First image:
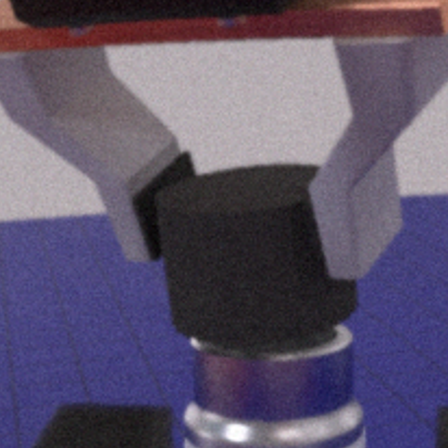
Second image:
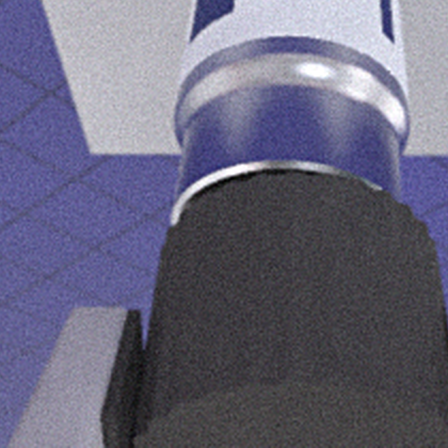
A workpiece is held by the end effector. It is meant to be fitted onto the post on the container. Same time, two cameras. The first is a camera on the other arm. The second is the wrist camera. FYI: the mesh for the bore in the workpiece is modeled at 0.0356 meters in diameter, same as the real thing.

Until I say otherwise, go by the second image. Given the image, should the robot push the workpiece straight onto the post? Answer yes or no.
No. Tilt the workpiece's back end 7.0° farther from the camera, pivoting on its leading end. Move the workpiece 1.8 mm left. Then guide it straight on.
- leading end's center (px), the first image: (264, 311)
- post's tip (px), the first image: (271, 334)
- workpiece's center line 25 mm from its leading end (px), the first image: (252, 197)
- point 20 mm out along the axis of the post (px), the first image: (269, 242)
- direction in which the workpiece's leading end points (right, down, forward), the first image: [0.09, 0.91, 0.39]
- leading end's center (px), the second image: (298, 265)
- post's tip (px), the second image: (287, 233)
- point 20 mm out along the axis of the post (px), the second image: (282, 375)
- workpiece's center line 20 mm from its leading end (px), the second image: (298, 408)
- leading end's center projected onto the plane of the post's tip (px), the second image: (299, 234)
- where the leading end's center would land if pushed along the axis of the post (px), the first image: (265, 332)
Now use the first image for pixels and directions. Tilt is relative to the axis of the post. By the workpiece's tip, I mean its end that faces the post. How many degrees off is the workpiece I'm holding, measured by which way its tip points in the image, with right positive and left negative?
4.9°
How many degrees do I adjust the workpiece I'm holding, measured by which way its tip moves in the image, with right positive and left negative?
-4.9°
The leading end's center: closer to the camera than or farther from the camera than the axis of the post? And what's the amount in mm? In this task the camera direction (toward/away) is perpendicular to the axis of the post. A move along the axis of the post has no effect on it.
farther, 1.2 mm
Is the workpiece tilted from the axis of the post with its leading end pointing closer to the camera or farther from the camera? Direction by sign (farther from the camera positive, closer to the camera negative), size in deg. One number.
+5.2
